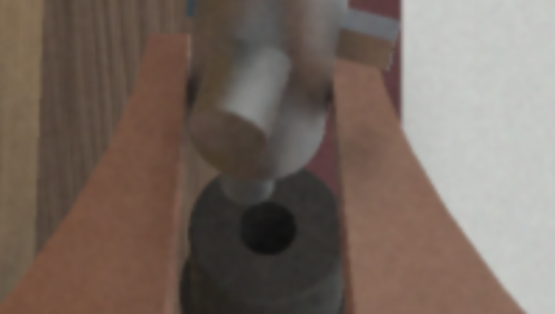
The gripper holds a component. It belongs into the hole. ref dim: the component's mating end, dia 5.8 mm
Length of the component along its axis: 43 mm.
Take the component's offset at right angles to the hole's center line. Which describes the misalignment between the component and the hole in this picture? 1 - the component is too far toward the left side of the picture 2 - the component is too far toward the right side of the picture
1
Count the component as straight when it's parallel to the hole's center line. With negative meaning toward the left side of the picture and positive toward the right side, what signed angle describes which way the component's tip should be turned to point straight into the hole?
+4°
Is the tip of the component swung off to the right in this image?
No.
